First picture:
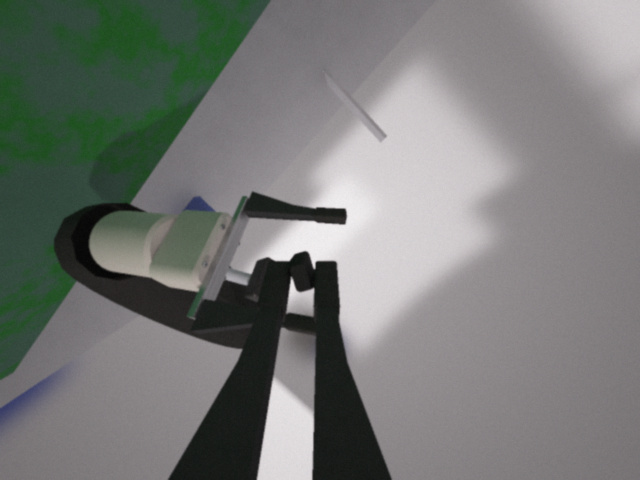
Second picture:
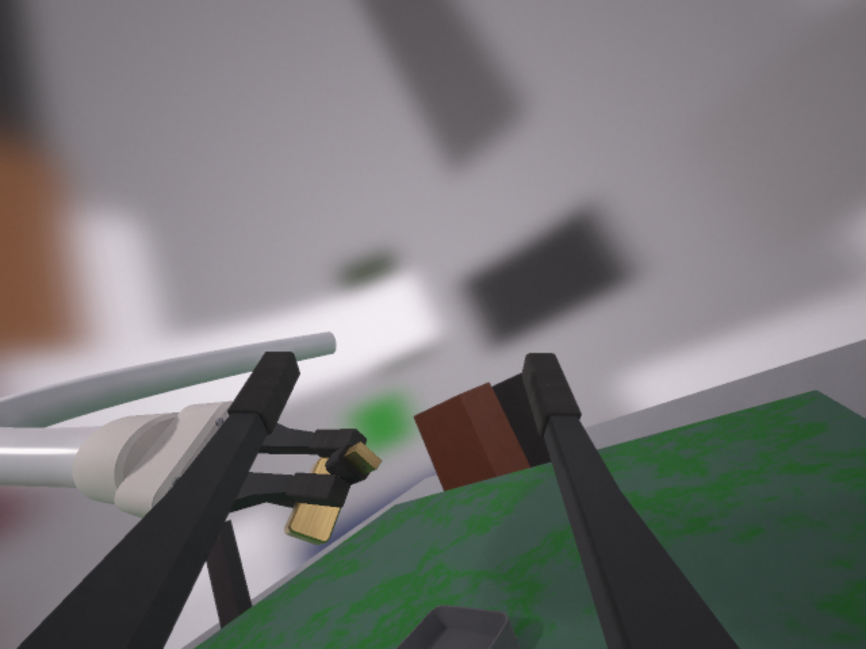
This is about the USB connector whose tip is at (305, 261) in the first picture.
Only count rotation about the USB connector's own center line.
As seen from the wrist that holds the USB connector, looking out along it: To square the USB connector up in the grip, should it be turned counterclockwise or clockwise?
Clockwise
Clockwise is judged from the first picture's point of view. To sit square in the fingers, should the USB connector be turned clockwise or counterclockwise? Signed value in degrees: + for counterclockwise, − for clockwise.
-16
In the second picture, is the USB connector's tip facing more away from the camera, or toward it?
Toward
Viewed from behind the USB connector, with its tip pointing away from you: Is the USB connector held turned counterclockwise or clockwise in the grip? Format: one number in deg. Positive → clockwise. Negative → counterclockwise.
-16
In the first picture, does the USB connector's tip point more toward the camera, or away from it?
Away
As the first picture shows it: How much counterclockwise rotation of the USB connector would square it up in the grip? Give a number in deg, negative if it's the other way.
-16
